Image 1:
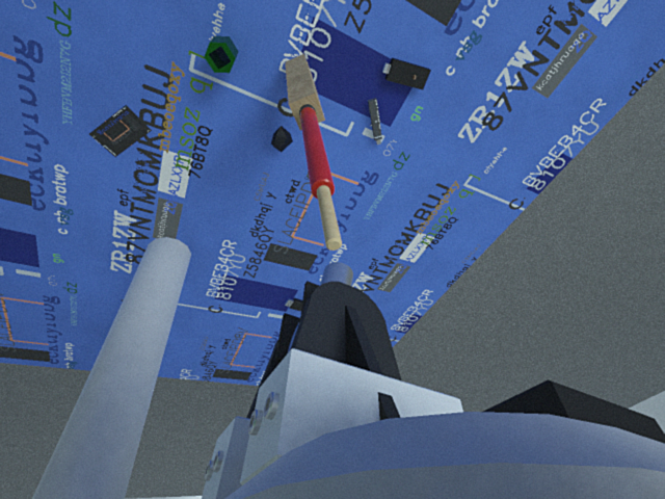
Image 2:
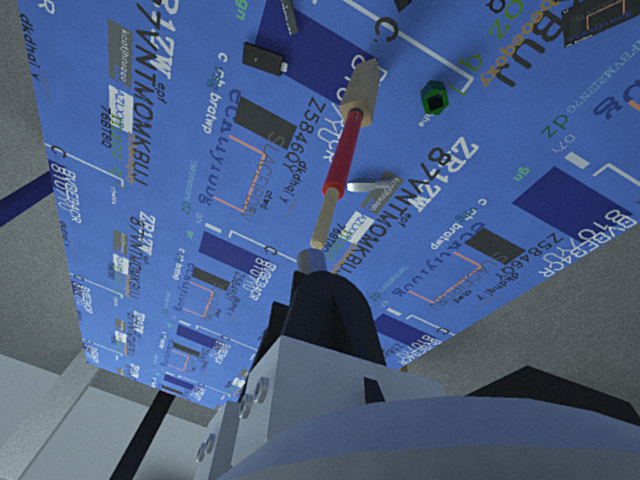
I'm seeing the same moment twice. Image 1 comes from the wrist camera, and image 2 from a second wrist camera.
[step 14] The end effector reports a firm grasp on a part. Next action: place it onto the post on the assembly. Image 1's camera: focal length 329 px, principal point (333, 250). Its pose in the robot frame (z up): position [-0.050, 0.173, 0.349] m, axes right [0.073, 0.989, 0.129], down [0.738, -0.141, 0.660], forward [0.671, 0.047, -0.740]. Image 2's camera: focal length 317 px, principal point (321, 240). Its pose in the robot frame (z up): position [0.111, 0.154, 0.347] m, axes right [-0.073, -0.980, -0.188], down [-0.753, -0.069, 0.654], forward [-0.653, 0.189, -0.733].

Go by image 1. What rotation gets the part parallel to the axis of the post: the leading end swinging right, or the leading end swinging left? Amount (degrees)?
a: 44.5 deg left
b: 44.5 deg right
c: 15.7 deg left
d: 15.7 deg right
c
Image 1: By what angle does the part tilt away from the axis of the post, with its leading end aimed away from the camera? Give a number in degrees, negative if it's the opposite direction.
6.5
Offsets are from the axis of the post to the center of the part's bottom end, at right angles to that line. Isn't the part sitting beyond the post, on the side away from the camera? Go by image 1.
Yes
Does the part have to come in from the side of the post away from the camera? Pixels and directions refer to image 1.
Yes
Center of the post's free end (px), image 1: (334, 245)
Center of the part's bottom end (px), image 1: (338, 273)
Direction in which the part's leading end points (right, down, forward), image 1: [0.16, -0.61, 0.78]
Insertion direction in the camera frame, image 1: [-0.13, -0.66, 0.74]
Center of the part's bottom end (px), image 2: (310, 257)
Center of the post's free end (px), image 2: (317, 245)
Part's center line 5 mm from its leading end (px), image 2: (311, 268)
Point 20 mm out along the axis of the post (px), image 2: (305, 284)
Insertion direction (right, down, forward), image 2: [0.19, -0.65, 0.73]
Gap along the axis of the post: 0.0106 m
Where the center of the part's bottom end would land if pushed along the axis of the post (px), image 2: (316, 238)
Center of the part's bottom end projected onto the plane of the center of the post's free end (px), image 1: (334, 253)
